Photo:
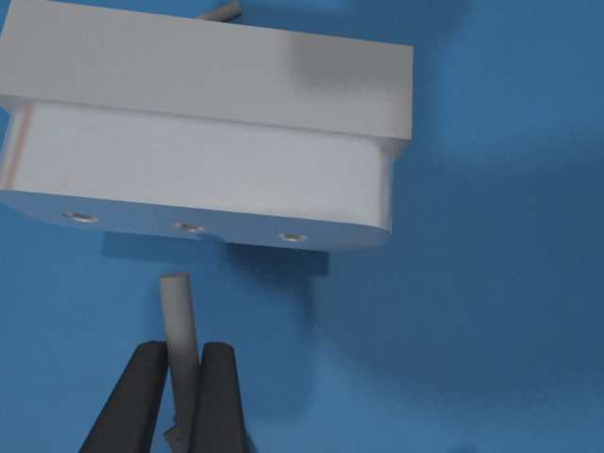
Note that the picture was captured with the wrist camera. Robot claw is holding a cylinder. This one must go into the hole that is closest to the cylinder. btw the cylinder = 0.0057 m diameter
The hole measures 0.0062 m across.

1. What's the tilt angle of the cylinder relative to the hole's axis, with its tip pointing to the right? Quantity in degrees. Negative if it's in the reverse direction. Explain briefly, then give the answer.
Tip at [173, 274]
20 mm back along its center line: [185, 374]
If it were straight, that would be at [157, 382]
The difference has a component of 27.6 px to the right
At about 5.4 px/mm, that's 27.6 / 5.4 = 5.1 mm
Its back end leans asin(5.1 / 20) = 15° that way, so its tip points to the left
So: -15
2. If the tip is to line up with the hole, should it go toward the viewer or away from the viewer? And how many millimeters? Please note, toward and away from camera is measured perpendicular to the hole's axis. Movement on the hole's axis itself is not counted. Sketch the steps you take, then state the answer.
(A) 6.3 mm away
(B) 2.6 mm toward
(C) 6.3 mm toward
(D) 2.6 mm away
Tip at [173, 274], hole at [187, 227]
Gap along the axis ≈ 11.2 mm
Pushed straight in, it lands at [182, 219]
Its miss has a component of 6.9 px toward the viewer
Scale that way ≈ 1.1 px/mm
Offset = 6.9 / 1.1 = 6.3 mm
So: A
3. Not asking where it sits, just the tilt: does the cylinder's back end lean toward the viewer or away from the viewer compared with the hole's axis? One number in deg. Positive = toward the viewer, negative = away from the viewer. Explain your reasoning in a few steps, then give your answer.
If it were straight, the cylinder would be seen about 83° from end-on
It's seen about 98° from end-on
Its back end leans 98 - 83 = 15° away from the viewer, so its tip points toward the viewer
So: -15
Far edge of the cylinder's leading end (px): [173, 273]
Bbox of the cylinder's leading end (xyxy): [158, 272, 188, 277]
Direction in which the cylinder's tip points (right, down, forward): [-0.10, -0.99, -0.06]
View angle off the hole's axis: 77 degrees
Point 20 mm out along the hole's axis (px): [173, 321]
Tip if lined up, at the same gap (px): [180, 279]
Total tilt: 21 degrees
